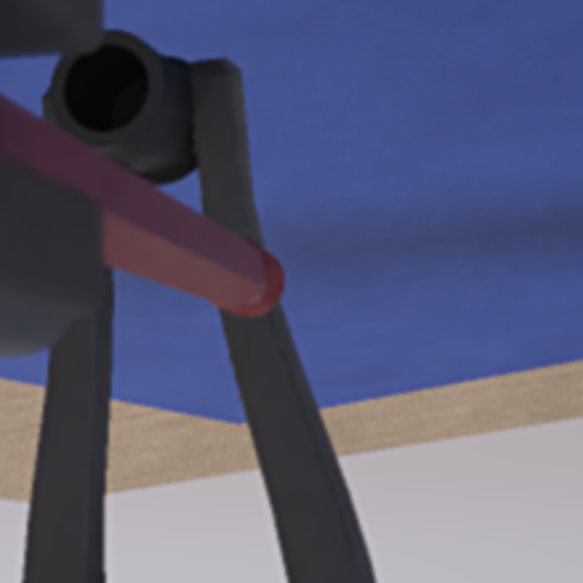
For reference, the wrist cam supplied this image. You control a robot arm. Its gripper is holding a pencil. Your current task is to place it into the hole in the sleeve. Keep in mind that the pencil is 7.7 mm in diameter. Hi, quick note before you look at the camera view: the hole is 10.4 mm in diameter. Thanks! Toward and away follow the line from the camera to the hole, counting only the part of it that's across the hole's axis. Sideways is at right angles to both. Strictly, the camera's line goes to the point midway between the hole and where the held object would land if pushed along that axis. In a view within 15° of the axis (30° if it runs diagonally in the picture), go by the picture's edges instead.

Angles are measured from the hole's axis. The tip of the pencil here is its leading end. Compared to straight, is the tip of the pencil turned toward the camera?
No
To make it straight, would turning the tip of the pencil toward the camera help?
Yes
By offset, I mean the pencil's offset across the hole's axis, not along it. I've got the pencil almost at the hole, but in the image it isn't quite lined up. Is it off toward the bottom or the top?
bottom
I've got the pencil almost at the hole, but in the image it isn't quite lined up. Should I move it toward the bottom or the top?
top
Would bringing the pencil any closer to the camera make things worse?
Yes
